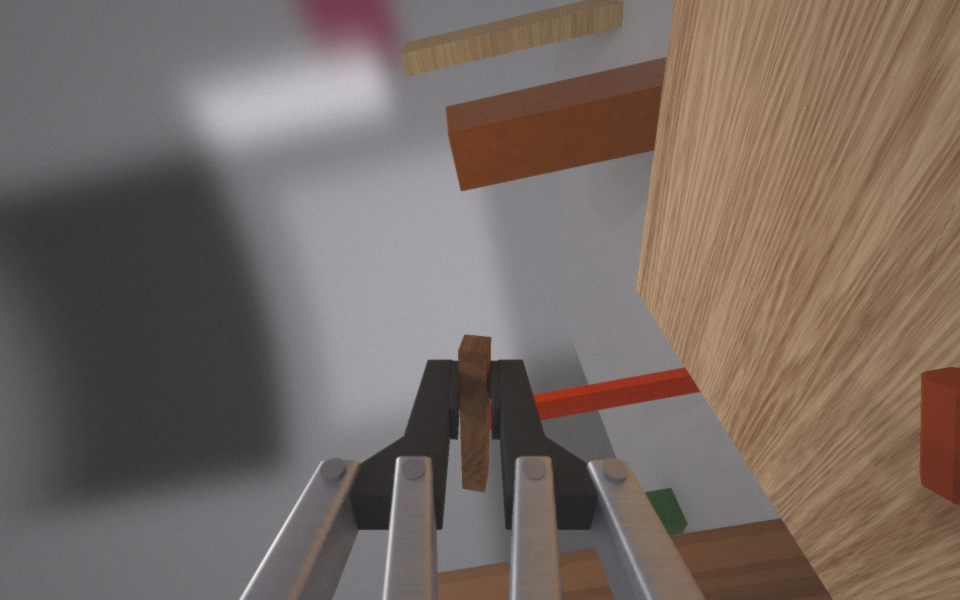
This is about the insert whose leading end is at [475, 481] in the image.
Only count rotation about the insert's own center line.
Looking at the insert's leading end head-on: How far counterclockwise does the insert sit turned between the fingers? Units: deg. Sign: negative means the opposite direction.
10.3

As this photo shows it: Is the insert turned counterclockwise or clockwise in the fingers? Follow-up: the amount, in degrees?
clockwise, 10.3 deg
